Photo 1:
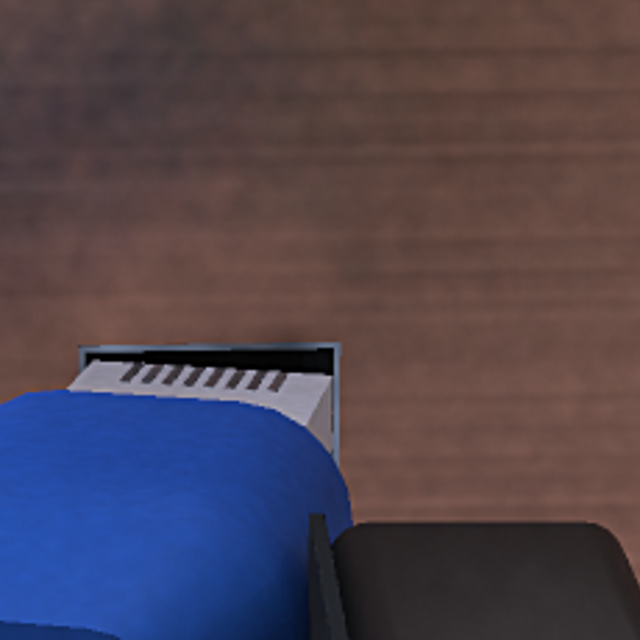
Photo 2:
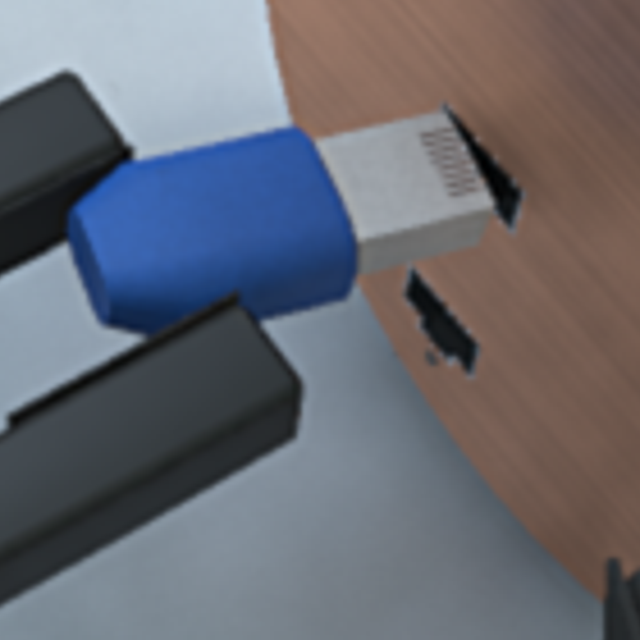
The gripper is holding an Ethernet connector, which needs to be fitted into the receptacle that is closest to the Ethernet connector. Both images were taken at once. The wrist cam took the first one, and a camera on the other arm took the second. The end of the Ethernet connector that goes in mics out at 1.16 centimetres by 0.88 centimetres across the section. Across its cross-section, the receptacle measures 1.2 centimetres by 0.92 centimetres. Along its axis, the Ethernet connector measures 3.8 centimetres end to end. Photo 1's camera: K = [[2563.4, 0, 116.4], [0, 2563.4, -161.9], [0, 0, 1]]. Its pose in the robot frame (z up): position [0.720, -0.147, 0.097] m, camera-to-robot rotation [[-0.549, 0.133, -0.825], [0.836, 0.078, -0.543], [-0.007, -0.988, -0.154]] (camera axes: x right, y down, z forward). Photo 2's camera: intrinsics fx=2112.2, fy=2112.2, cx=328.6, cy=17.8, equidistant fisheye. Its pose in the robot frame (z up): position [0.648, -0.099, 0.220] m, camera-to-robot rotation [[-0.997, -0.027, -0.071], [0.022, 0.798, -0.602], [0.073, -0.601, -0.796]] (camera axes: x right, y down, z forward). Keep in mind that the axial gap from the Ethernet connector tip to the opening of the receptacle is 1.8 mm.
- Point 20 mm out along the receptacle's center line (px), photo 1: (239, 603)
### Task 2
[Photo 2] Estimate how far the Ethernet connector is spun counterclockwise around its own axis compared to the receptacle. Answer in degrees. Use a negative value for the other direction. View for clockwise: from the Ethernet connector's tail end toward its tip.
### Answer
0
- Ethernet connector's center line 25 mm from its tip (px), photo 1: (99, 603)
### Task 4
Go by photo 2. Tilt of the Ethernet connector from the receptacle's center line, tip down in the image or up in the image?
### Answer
Down
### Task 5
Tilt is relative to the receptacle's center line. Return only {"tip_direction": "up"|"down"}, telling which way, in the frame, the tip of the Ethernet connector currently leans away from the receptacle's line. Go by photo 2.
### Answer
{"tip_direction": "down"}
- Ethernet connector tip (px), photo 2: (463, 176)
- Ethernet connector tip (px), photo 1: (211, 435)
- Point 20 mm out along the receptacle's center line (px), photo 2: (310, 267)
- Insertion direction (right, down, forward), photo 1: [-0.03, -0.15, 0.99]
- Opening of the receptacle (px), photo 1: (209, 419)
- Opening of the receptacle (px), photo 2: (478, 167)
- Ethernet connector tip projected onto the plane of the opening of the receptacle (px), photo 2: (478, 168)
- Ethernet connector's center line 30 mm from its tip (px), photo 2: (172, 247)
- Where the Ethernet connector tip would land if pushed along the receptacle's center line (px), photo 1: (209, 420)
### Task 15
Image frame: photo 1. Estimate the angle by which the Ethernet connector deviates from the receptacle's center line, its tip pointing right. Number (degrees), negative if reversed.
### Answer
12
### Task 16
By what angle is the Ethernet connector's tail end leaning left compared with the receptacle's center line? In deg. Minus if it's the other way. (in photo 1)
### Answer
12
